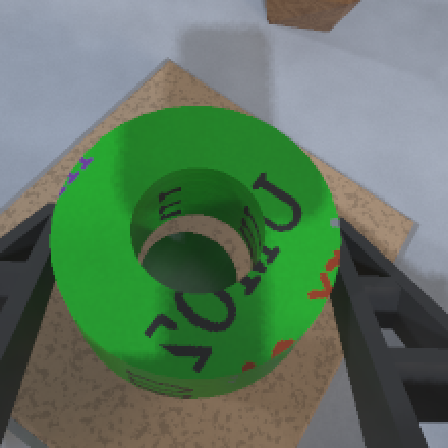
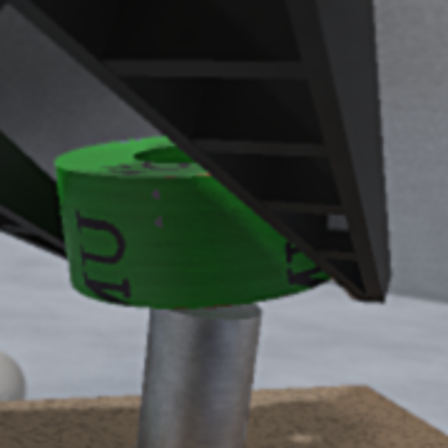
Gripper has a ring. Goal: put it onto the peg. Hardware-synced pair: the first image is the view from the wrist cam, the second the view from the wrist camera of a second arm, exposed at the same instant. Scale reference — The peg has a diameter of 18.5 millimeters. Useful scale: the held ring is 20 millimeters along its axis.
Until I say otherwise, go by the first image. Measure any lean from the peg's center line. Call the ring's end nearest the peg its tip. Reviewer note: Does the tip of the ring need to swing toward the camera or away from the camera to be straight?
The tip needs to swing 10° toward the camera.

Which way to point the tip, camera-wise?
Toward the camera.

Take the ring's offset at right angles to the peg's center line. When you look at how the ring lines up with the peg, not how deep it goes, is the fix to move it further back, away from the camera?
Yes

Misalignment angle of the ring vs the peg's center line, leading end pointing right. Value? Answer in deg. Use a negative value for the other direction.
6

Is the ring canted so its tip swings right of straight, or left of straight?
Right
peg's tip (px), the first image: (189, 276)
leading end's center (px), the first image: (194, 268)
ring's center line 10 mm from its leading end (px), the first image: (196, 249)
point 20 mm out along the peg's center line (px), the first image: (211, 226)
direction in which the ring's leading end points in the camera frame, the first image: [-0.09, 0.48, 0.87]
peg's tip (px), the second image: (207, 304)
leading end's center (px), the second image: (208, 272)
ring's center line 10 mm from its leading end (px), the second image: (203, 212)
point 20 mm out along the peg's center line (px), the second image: (221, 185)
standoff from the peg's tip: 0.0056 m
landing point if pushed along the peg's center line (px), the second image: (204, 304)
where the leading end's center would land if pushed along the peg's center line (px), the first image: (189, 280)
